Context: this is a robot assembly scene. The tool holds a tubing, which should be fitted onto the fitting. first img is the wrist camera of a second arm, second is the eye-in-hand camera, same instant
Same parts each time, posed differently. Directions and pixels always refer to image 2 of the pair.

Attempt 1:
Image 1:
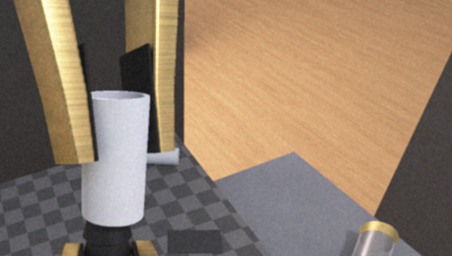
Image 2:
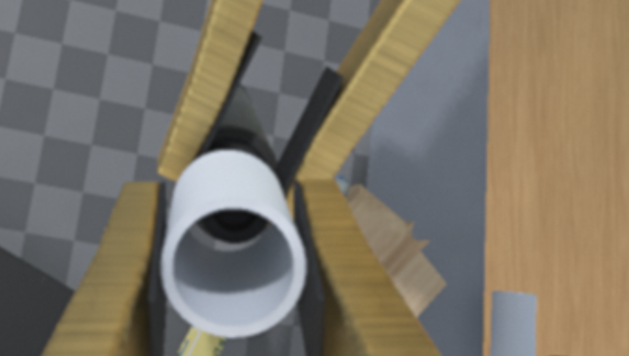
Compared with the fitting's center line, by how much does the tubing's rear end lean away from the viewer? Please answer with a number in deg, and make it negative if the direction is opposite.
-3

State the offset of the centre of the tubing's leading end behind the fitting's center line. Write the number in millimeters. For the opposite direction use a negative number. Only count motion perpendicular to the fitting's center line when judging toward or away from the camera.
-1.6
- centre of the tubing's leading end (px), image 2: (227, 204)
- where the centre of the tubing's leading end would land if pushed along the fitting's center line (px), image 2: (227, 203)

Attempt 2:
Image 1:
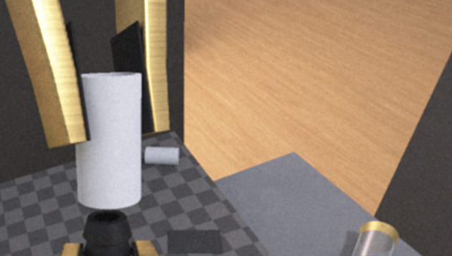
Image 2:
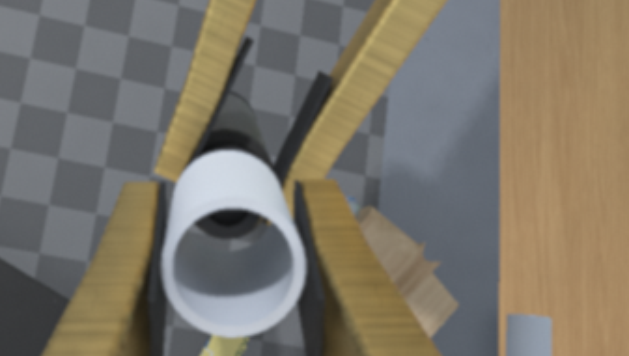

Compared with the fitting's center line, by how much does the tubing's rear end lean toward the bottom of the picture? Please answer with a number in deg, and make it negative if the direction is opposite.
0

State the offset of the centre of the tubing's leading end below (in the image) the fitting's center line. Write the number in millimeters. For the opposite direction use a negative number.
-1.8
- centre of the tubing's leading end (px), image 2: (227, 204)
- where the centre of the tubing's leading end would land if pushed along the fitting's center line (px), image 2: (227, 196)

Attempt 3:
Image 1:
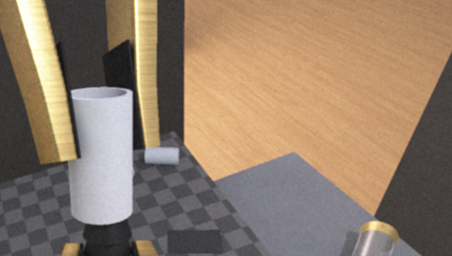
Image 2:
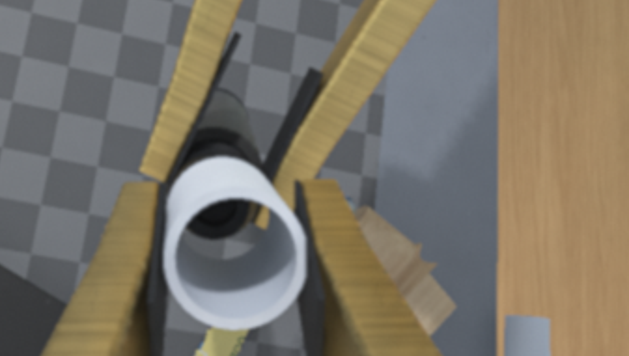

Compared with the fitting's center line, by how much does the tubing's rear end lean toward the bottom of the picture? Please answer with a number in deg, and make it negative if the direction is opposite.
-4

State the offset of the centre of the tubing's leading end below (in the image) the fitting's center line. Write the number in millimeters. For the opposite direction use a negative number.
0.9
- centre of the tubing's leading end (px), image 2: (222, 212)
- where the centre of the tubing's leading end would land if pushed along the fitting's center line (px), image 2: (221, 209)

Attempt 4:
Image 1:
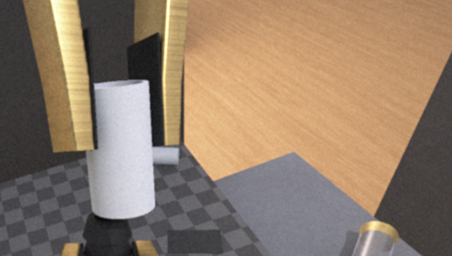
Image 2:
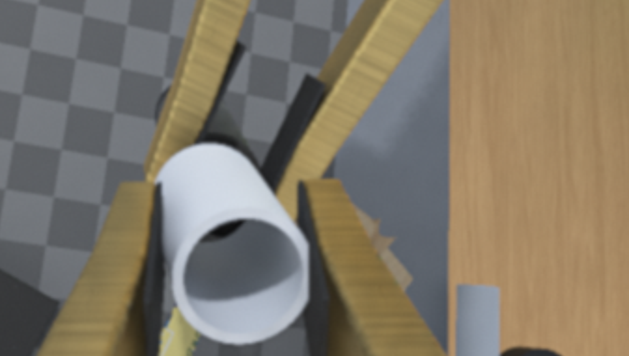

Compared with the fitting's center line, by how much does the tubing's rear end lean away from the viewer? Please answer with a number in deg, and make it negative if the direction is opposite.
2

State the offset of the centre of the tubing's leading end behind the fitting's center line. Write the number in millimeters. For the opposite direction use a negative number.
-5.9
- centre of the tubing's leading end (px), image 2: (207, 197)
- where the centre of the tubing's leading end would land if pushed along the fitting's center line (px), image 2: (205, 191)
